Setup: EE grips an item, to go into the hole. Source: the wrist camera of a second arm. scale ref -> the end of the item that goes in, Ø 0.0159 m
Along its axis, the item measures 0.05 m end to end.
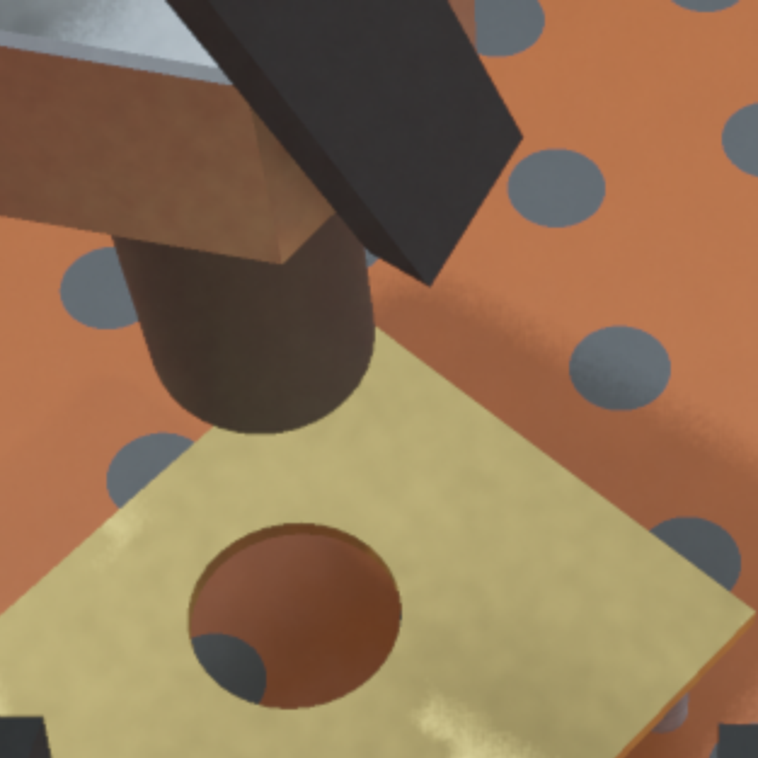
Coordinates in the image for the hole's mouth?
x=294, y=614

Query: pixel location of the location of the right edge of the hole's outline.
x=399, y=591

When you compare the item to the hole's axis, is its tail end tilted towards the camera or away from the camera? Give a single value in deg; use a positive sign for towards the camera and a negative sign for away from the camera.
6

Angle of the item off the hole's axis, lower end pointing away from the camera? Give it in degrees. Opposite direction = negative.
6

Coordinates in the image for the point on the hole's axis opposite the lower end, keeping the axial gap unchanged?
x=230, y=364

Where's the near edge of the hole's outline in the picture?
x=316, y=706

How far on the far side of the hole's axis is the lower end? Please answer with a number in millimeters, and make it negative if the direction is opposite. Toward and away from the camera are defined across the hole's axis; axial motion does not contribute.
2.0

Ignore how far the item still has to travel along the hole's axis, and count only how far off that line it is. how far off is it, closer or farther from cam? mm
farther, 2.0 mm

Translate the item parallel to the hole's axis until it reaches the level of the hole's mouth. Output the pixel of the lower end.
x=320, y=587

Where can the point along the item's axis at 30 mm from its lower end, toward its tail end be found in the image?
x=201, y=68

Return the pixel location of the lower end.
x=262, y=333

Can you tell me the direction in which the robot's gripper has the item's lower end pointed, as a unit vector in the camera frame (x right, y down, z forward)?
[-0.06, 0.29, 0.96]

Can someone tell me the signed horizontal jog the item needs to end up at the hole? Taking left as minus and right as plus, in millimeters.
-2.6 mm
